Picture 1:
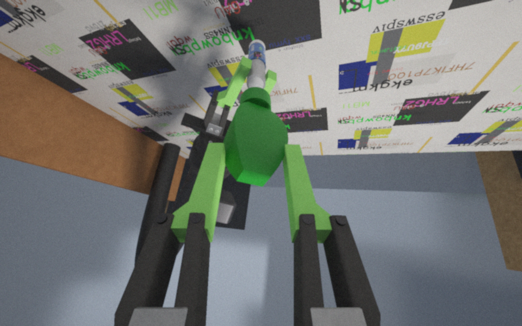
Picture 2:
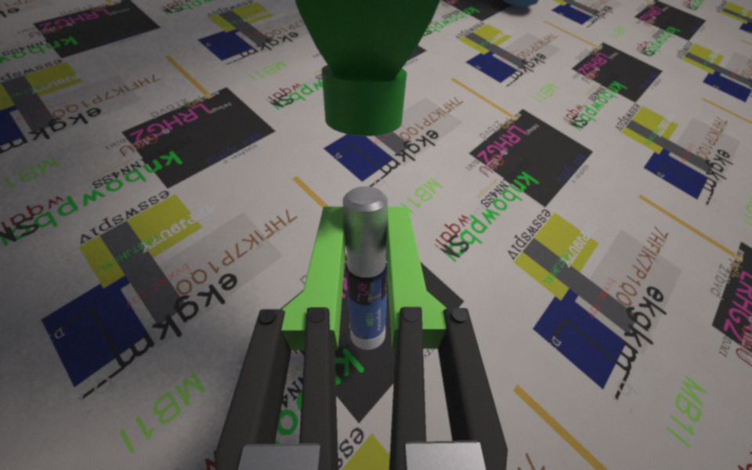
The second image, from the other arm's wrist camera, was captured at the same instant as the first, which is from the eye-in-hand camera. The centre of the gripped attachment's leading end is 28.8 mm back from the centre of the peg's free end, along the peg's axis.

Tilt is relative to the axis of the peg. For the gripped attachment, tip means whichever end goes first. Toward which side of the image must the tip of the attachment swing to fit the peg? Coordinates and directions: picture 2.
Right
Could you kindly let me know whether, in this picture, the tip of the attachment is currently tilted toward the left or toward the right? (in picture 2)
The tip is tilted toward the left.
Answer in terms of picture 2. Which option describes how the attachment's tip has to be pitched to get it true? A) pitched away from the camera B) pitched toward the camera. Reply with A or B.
B
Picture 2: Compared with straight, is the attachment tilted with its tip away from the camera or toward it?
It's tilted with its tip away from the camera.
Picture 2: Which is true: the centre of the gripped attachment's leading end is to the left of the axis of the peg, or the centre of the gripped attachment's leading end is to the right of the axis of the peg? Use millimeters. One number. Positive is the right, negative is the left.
0.0
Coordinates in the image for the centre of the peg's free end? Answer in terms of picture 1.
(256, 84)
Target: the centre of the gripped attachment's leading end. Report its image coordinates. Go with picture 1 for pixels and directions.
(255, 100)
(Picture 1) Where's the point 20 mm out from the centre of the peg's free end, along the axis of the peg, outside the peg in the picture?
(255, 95)
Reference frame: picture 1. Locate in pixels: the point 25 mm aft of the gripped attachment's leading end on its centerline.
(255, 119)
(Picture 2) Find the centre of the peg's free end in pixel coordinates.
(365, 194)
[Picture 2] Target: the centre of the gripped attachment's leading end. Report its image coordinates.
(363, 120)
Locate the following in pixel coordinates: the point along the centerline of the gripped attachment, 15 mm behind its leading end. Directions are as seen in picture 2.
(364, 71)
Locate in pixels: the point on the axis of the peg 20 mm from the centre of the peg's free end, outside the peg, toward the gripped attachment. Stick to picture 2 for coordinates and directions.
(364, 146)
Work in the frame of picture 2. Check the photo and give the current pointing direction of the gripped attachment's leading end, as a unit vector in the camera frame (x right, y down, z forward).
[-0.04, 0.74, 0.67]
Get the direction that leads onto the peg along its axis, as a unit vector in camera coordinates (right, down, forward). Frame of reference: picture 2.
[-0.01, 0.79, 0.62]
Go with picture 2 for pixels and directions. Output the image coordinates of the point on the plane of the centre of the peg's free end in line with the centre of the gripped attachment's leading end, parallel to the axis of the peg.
(365, 194)
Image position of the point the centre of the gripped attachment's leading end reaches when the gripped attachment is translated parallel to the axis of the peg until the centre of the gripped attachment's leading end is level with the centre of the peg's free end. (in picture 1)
(256, 84)
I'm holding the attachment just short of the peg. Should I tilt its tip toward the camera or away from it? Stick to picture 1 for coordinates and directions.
Away from the camera.
